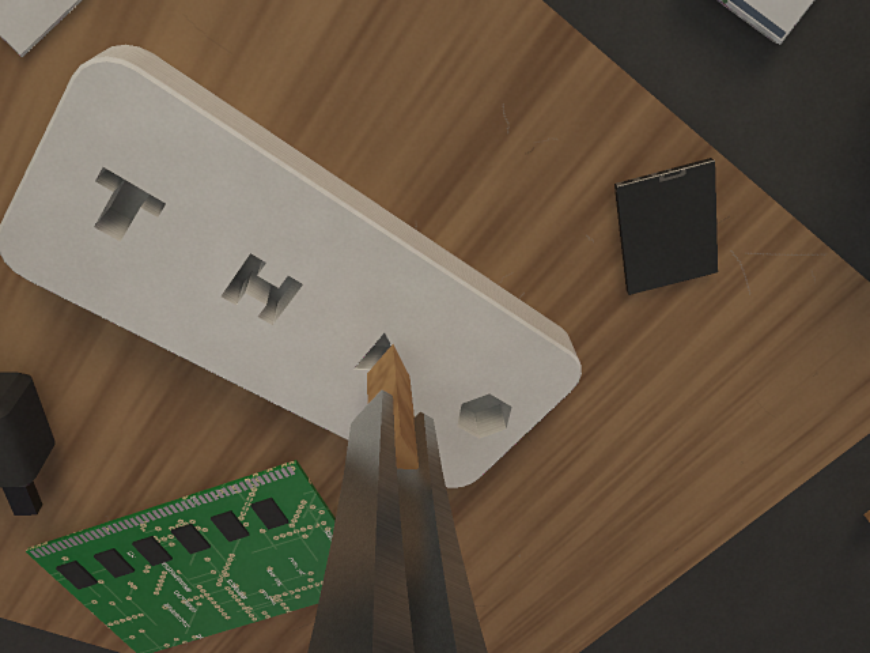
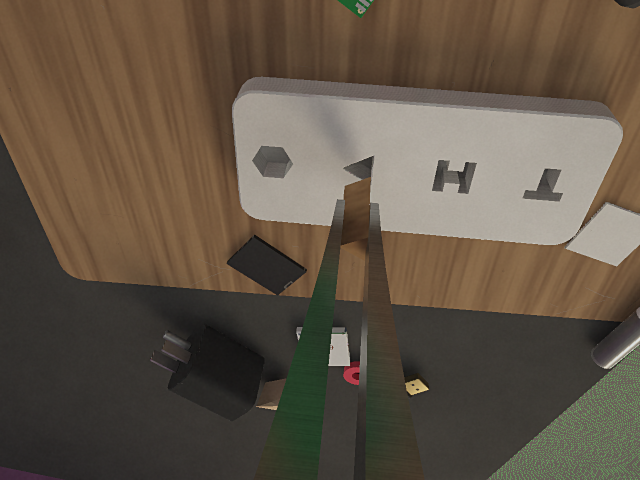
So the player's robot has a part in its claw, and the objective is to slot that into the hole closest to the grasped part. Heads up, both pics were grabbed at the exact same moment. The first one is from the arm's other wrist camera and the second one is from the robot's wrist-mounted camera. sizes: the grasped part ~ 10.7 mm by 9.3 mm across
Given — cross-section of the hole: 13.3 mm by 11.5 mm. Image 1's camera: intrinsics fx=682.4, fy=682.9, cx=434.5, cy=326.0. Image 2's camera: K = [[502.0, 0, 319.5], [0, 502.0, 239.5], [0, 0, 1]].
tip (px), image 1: (390, 364)
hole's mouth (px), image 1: (381, 358)
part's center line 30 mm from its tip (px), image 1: (395, 446)
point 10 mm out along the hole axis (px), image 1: (381, 382)
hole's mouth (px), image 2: (362, 169)
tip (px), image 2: (361, 187)
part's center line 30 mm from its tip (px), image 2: (357, 241)
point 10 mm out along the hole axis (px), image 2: (361, 184)
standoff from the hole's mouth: 6.8 mm
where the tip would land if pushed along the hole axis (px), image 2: (361, 177)
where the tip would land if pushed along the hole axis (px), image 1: (389, 349)
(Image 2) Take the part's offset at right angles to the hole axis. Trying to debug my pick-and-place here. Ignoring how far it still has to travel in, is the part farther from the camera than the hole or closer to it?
Farther
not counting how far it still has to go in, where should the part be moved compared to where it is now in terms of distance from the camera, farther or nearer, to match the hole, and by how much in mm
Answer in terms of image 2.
nearer, 3.5 mm
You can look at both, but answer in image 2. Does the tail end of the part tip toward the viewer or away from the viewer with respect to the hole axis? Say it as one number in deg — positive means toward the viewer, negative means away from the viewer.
-2
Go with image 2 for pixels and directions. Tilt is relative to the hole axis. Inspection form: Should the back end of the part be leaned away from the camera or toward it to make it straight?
The back end should be leaned 2° toward the camera.
